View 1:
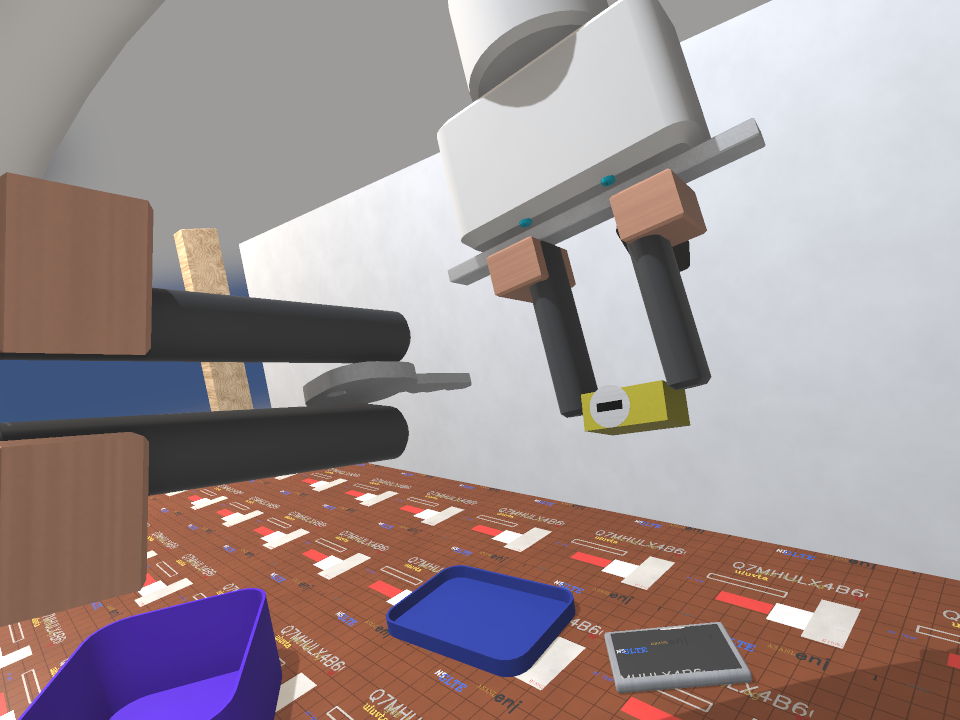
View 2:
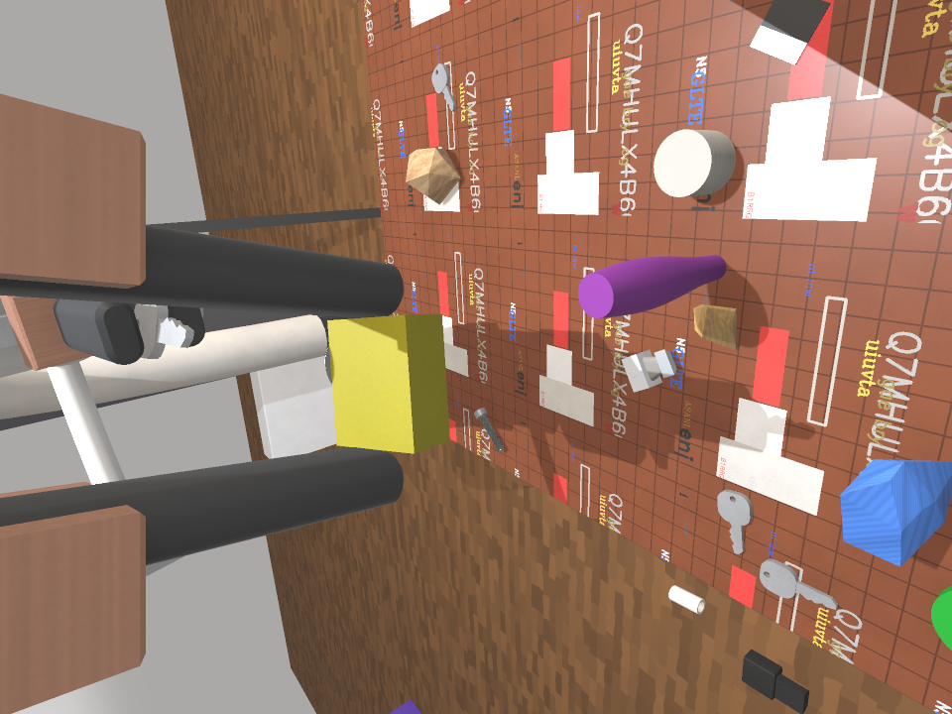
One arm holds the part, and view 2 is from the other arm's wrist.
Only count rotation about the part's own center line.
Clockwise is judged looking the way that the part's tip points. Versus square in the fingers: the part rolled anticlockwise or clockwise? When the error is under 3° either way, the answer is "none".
anticlockwise
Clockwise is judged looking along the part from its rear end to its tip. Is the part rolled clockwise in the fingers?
no
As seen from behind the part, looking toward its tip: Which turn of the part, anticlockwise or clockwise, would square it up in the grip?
clockwise
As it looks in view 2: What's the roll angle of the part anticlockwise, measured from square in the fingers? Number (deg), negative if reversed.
-20.1
